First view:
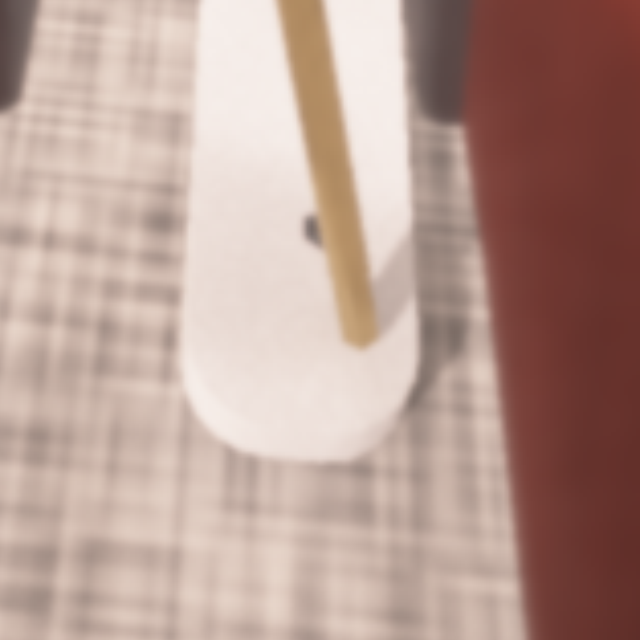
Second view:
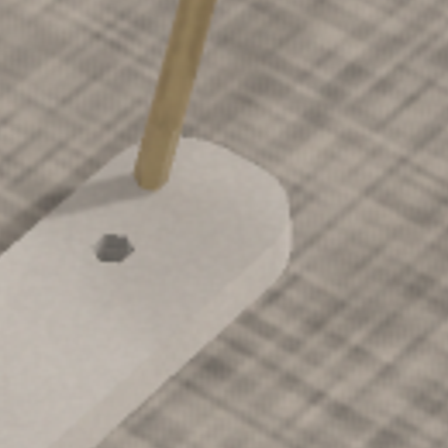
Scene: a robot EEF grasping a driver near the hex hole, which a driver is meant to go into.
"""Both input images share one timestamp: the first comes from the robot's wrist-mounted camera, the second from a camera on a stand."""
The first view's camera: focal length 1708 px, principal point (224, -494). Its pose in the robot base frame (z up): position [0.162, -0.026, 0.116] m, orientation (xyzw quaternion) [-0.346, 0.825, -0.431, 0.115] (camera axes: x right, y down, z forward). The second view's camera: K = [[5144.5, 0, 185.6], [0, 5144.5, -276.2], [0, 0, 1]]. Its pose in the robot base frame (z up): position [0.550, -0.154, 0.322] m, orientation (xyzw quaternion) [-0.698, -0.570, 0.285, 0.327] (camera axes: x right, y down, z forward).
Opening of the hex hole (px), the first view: (324, 229)
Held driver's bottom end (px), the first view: (360, 332)
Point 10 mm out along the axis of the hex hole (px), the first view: (341, 167)
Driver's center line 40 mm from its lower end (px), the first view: (308, 44)
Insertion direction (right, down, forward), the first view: [-0.11, 0.79, 0.60]
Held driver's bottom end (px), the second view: (149, 178)
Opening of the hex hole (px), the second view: (112, 248)
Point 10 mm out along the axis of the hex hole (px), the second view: (109, 172)
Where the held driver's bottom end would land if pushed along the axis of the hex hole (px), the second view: (149, 182)
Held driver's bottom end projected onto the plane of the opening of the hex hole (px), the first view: (359, 335)

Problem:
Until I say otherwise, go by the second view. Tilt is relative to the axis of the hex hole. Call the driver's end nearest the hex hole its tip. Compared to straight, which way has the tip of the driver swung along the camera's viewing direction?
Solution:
Away from the camera

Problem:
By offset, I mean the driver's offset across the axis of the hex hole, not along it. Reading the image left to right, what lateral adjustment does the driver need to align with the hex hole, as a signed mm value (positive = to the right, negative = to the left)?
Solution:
-4 mm

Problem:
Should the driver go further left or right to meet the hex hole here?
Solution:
left

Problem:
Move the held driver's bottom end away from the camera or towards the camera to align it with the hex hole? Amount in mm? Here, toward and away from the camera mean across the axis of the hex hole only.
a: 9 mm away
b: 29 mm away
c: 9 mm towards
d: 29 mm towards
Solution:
c

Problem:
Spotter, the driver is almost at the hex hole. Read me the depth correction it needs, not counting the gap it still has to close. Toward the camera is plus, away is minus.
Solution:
+9 mm

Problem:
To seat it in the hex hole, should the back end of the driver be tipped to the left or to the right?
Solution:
left

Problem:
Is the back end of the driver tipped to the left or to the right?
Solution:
right

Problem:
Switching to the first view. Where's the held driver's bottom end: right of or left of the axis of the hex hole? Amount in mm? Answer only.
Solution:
Right, 5 mm

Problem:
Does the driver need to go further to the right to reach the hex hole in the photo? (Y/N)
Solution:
N

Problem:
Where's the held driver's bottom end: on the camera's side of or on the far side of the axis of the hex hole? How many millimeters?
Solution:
Camera's side, 8 mm

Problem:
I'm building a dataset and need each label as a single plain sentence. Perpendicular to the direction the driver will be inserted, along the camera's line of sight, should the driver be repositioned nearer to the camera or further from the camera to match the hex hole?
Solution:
It should be repositioned further from the camera.
